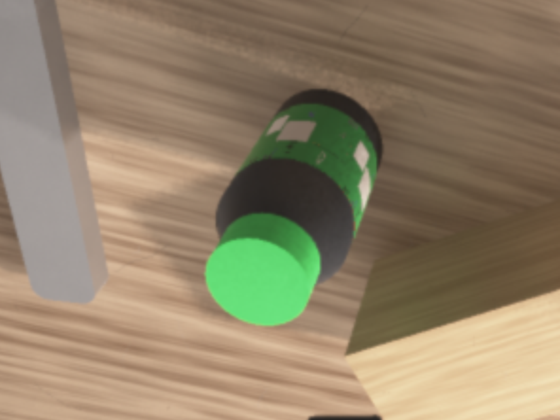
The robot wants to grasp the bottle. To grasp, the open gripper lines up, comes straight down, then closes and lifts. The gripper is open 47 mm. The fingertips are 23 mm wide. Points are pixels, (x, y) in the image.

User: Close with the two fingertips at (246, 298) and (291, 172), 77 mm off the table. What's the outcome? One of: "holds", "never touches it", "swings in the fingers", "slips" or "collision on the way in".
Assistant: holds
